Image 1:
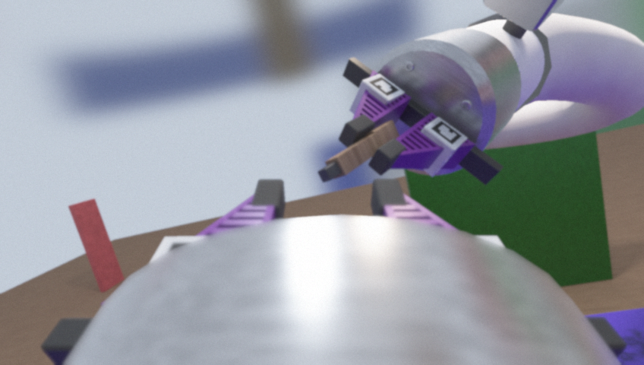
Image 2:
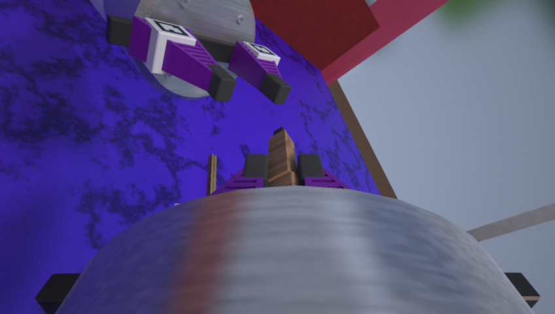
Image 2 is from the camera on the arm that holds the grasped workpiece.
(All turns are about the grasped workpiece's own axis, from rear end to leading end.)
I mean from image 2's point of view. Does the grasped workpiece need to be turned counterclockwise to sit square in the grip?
No
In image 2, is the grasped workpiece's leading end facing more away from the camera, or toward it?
Away
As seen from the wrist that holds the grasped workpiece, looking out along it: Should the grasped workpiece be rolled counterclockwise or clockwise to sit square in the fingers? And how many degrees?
Clockwise, 32°
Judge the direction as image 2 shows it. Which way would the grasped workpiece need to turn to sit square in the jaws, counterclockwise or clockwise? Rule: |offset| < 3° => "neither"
Clockwise
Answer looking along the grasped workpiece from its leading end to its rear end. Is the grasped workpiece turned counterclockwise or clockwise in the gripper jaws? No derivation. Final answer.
Clockwise
